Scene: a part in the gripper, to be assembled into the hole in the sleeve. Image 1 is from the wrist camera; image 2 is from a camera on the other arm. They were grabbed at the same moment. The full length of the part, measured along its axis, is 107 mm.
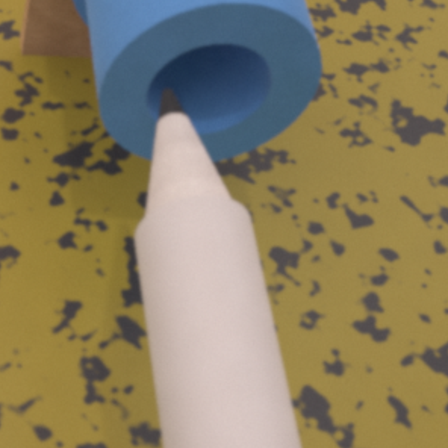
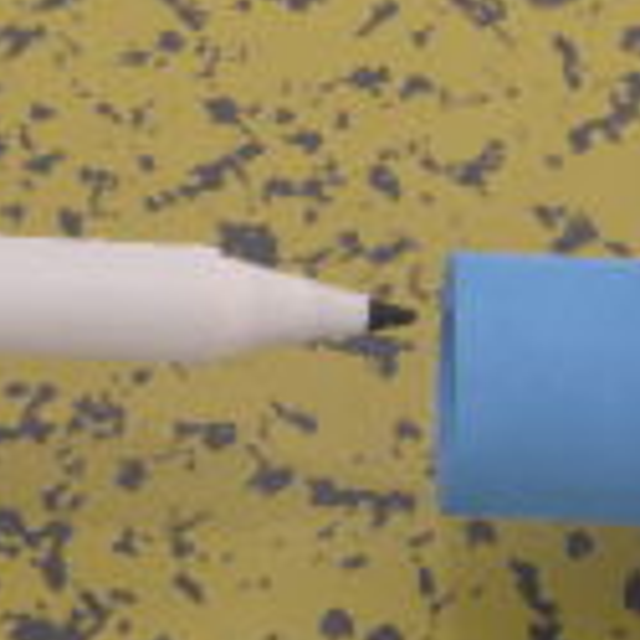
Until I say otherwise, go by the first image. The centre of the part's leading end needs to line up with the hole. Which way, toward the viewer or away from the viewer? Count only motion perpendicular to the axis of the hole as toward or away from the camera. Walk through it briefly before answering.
The first image: leading end at (167, 92), hole at (208, 91)
The second image: leading end at (417, 317), hole at (445, 382)
Let g be the gap along the axis, d the offset away from the first image's camera, and s the offset to the right in the first image
s ≈ -5.0 mm
In the first image it looks -1.2 mm out along the axis: 0.72 g + 0.69 d + 0.02 s = -1.2
In the second image it looks 3.4 mm out along the axis: 1.0 g + 0.04 d - 0.06 s = 3.4
Solving: g = 3.3 mm, d = -5.0 mm
So: away

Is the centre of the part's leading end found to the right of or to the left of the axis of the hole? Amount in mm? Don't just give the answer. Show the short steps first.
Leading end at (167, 92), hole at (208, 91)
Gap along the axis ≈ 3.3 mm
Pushed straight in, it lands at (163, 73)
Its miss has a component of 40.2 px to the left
Scale that way ≈ 7.97 px/mm
Offset = 40.2 / 7.97 = 5.0 mm
So: left, 5.0 mm

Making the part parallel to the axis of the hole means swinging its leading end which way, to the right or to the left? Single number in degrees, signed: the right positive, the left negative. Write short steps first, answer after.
Leading end at (167, 92)
30 mm back along its center line: (202, 286)
If it were straight, that would be at (202, 286)
The difference has a component of 0.0 px to the left
At about 9.29 px/mm, that's 0.0 / 9.29 = 0.0 mm
Its rear end leans asin(0.0 / 30) = 0° that way
So: 0

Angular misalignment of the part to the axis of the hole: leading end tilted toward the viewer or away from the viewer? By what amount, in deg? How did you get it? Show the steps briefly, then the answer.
If it were straight, the part would be seen about 46° from end-on
It's seen about 46° from end-on
Its rear end leans 46 - 46 = 0°
So: 0°
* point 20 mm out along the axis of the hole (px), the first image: (233, 209)
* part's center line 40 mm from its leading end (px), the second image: (59, 298)
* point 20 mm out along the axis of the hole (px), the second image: (264, 372)
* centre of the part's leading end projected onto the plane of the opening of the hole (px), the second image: (446, 318)
